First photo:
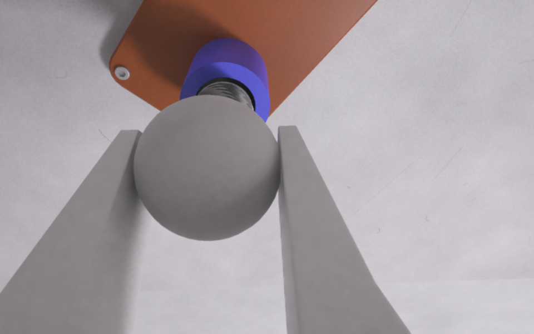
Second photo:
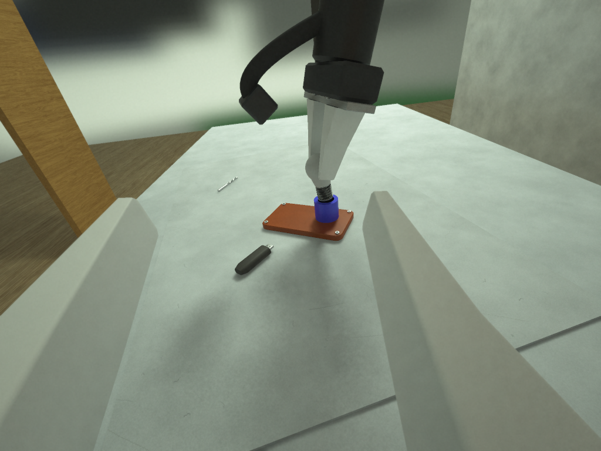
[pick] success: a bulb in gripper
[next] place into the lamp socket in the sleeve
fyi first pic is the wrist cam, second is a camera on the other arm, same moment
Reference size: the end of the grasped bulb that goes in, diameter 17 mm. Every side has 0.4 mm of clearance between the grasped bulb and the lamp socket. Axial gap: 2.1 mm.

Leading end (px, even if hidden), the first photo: [224, 109]
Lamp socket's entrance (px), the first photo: [225, 106]
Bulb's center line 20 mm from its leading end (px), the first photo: [217, 137]
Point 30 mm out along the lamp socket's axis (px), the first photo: [217, 167]
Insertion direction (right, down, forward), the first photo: [-0.04, -0.59, 0.80]
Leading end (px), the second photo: [325, 197]
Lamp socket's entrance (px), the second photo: [325, 199]
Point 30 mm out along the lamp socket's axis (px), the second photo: [324, 172]
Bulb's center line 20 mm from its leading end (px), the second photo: [322, 180]
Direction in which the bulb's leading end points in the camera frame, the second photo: [0.24, 0.80, 0.55]
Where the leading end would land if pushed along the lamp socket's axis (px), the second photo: [325, 199]
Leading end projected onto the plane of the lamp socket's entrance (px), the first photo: [224, 106]
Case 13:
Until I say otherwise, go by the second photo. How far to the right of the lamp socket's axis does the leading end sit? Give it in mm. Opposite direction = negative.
-0.1
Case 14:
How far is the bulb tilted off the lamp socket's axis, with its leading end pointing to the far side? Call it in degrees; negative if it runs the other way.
3
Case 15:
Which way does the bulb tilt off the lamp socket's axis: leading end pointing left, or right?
Right
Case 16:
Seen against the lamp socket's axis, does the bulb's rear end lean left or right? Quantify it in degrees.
Left, 8°
